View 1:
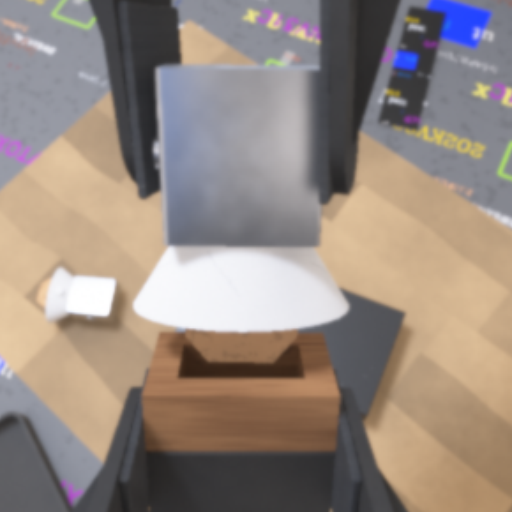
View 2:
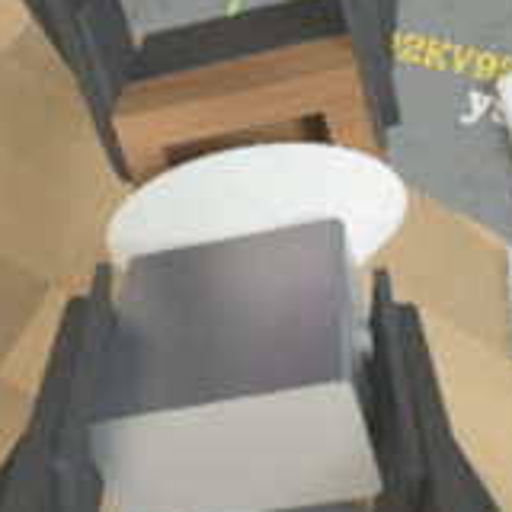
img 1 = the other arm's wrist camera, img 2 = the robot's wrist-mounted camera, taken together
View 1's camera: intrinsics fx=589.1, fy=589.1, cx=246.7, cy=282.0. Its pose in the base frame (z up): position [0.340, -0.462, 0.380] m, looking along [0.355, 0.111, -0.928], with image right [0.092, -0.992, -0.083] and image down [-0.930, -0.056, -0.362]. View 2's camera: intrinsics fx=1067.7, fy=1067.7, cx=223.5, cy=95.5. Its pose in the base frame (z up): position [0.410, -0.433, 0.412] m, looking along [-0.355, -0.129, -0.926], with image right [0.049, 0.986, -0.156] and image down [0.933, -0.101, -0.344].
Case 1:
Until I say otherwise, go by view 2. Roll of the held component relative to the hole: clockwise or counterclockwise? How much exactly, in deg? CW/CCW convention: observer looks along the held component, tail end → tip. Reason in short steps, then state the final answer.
Across its tip, its midline runs from (215, 189) to (300, 172)
Matched to the hole, that would run from (215, 189) to (300, 172)
So it's rolled about 0°
So: 0°
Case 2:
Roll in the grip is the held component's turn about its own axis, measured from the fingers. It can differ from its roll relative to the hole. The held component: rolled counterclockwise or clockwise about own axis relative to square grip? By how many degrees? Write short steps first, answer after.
Across its tip, its midline runs from (215, 189) to (300, 172)
Square in the fingers, that would run from (213, 179) to (301, 183)
So it's rolled about 16° counterclockwise
So: counterclockwise, 16°
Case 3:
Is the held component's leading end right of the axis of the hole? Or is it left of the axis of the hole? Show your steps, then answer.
Tip at (257, 181), hole at (253, 167)
Gap along the axis ≈ 0.2 mm
Pushed straight in, it lands at (257, 180)
Its miss has a component of 5.4 px right
Scale that way ≈ 7.12 px/mm
Offset = 5.4 / 7.12 = 0.8 mm
So: right
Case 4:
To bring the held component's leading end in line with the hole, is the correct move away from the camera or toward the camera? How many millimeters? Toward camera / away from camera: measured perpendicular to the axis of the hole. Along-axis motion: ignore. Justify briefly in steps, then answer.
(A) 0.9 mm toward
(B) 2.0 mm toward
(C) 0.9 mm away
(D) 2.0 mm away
View 2: tip at (257, 181), hole at (253, 167)
View 1: tip at (241, 354), hole at (241, 360)
Let g be the gap along the axis, d the offset away from view 2's camera, and s the offset to the right in view 2
s ≈ 0.8 mm
In view 2 it looks 1.8 mm out along the axis: 0.49 g + 0.87 d = 1.8
In view 1 it looks 1.2 mm out along the axis: 0.86 g + 0.48 d + 0.17 s = 1.2
Solving: g = 0.1 mm, d = 2.0 mm
So: B
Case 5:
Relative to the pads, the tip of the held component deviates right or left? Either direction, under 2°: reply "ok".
right
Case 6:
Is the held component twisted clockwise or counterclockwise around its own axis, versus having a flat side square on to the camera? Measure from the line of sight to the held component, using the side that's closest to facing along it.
counterclockwise
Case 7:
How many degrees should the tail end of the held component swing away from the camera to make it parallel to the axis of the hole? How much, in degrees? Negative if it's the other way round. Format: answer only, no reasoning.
0
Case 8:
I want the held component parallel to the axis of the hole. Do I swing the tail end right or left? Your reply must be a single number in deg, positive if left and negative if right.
0
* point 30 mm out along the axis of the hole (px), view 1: (242, 209)
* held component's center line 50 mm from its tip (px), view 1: (242, 85)
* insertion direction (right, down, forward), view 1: [-0.01, 0.92, 0.39]
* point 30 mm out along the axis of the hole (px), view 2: (240, 296)
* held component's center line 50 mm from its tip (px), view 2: (234, 439)
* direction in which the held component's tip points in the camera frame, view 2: [0.07, -0.44, 0.90]
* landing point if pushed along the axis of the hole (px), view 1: (241, 355)
